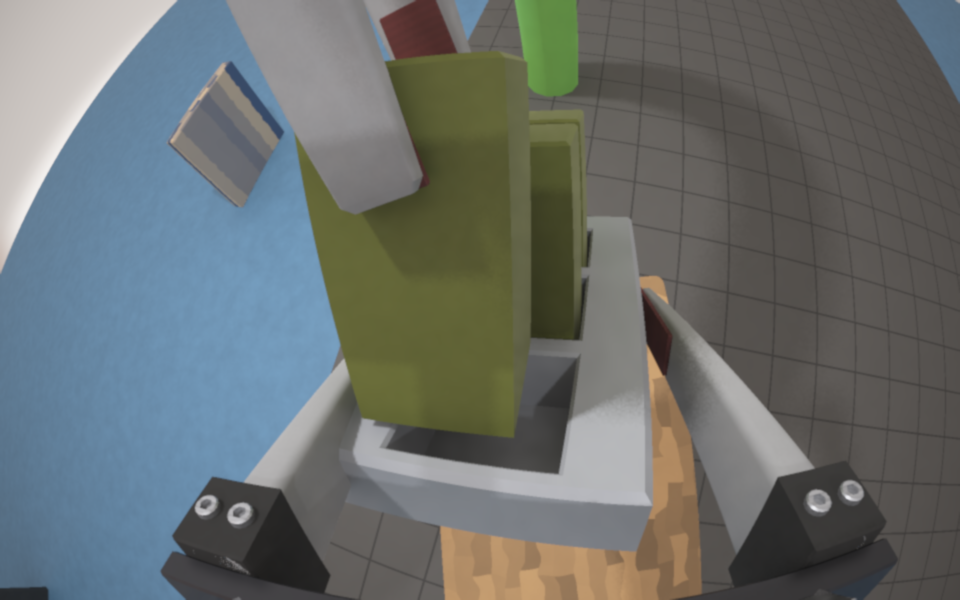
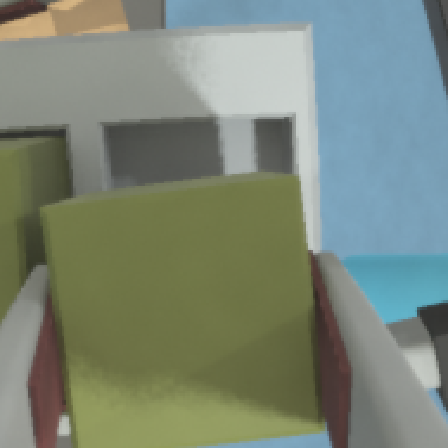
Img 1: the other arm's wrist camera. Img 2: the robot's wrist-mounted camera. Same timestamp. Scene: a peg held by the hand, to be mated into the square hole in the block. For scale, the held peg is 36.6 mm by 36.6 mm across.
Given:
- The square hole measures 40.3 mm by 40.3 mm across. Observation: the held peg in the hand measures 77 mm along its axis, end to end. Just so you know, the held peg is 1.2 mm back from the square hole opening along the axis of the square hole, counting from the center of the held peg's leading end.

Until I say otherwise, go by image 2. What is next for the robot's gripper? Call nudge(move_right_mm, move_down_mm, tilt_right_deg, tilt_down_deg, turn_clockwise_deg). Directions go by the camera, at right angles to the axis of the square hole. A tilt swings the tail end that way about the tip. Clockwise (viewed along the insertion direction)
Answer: nudge(3.0, -10.7, 1, 3, 4)
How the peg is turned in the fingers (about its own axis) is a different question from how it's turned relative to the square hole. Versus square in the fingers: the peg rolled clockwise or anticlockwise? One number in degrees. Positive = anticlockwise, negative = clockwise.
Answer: +4
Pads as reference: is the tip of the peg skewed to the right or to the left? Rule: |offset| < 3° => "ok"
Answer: ok
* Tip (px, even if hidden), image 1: (453, 381)
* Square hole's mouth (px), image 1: (489, 398)
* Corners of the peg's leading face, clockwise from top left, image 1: (412, 338), (526, 347), (509, 436), (369, 419)
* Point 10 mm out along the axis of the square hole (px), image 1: (485, 367)
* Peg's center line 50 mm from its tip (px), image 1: (433, 193)
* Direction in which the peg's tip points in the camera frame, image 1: [0.05, 0.86, 0.50]
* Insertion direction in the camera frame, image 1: [0.11, 0.86, 0.50]
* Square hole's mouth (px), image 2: (201, 216)
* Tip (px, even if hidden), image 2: (187, 266)
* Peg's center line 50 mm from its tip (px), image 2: (186, 297)
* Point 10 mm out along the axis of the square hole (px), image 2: (203, 221)
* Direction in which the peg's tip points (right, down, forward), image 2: [0.11, -0.13, 0.99]
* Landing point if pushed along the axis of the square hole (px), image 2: (187, 265)
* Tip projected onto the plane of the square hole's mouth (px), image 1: (454, 384)
